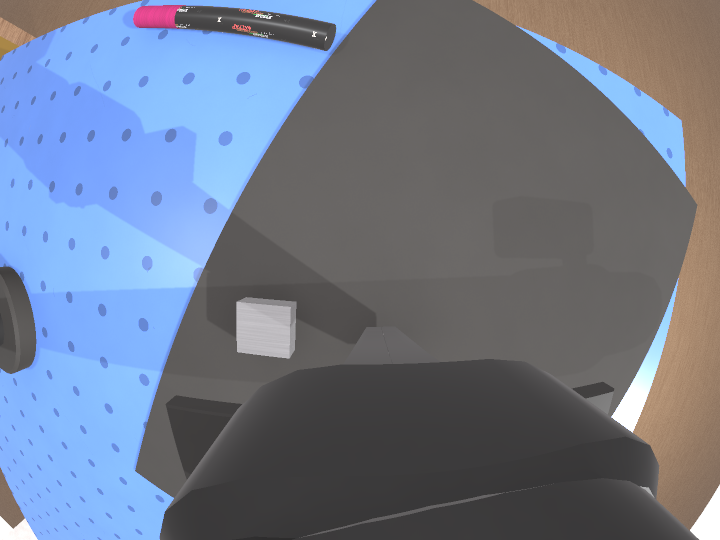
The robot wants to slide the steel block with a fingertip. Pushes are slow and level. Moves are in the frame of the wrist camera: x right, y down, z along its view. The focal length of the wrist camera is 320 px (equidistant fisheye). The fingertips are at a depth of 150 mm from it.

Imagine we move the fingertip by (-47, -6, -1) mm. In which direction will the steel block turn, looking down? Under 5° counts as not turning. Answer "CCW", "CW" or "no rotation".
no rotation
